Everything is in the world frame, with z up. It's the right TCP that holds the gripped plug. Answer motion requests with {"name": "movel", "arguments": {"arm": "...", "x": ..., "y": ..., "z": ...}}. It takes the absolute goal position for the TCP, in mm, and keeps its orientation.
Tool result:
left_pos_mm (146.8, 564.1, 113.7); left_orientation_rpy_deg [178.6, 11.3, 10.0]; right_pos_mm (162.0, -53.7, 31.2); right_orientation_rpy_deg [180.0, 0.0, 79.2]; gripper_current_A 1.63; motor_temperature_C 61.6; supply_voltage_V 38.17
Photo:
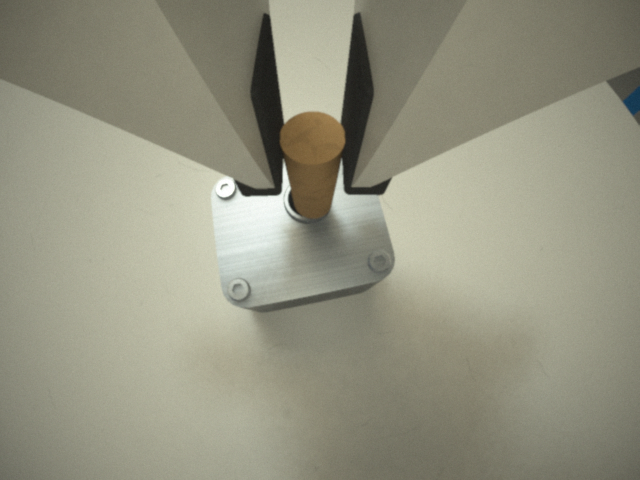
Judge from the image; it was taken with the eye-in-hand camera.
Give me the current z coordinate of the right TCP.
31.2
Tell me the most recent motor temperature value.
61.6 C
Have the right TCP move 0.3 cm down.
{"name": "movel", "arguments": {"arm": "right", "x": 162.0, "y": -53.7, "z": 28.2}}
